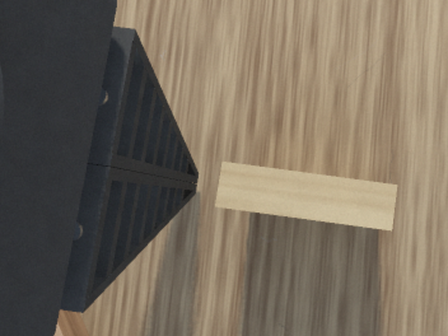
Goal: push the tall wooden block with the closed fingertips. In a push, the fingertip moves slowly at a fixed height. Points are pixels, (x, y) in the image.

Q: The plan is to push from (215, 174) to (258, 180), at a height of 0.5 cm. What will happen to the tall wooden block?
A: It slides along with almost no turn.
